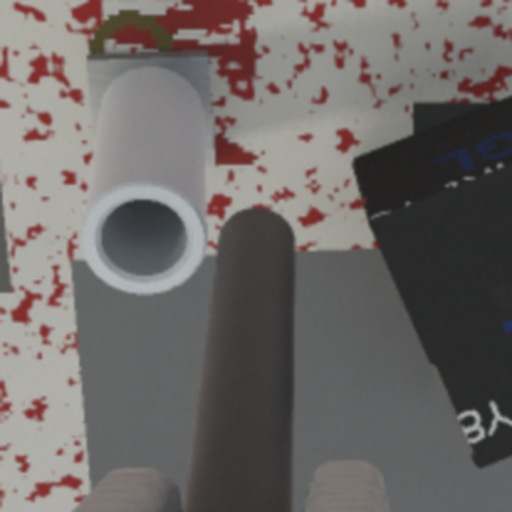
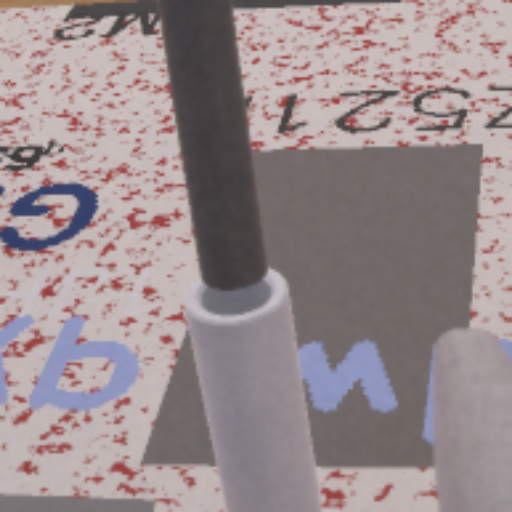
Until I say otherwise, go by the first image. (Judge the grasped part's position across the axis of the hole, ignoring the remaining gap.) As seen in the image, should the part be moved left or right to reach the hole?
Left
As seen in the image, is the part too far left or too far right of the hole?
Too far right
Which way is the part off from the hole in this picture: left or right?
right
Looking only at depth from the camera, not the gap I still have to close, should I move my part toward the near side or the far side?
Toward the far side.
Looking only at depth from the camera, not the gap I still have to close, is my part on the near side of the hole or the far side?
It's on the near side.
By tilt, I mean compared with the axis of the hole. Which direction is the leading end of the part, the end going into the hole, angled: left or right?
right
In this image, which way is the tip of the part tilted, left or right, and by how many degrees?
Right, 4 degrees
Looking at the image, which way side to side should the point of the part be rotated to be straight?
Left
